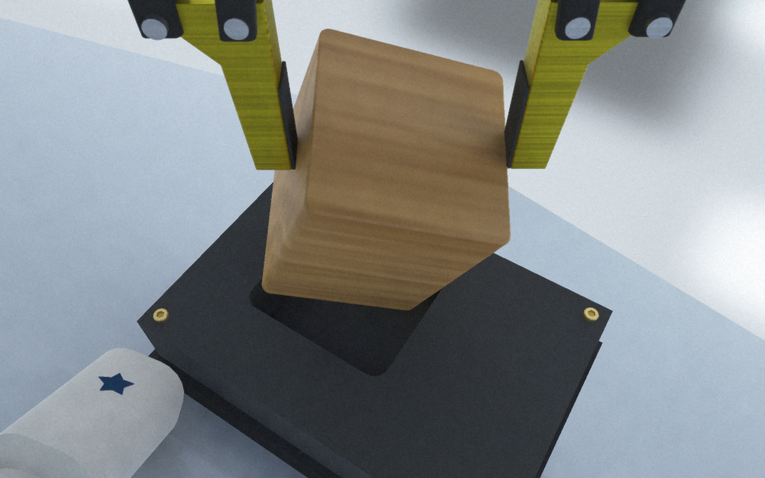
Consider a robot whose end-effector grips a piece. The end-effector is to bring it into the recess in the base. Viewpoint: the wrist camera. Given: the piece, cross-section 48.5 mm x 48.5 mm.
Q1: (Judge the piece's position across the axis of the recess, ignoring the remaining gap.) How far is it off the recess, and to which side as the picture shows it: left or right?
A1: 2 mm to the left
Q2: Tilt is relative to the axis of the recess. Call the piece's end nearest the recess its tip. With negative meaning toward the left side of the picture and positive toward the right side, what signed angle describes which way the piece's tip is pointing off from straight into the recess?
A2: -17°
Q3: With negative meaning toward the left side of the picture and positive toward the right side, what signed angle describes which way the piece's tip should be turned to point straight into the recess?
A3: +17°
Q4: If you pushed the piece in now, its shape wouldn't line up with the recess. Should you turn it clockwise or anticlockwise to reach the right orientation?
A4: Turn it clockwise.
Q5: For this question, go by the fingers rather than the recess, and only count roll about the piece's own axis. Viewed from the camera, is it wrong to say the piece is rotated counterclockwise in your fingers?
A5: Yes
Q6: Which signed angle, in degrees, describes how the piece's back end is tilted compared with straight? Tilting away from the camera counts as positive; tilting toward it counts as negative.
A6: -16°
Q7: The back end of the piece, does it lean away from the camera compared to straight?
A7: No
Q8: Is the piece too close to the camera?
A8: No.
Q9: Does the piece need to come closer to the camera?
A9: Yes.
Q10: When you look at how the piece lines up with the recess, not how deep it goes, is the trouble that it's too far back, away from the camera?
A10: Yes
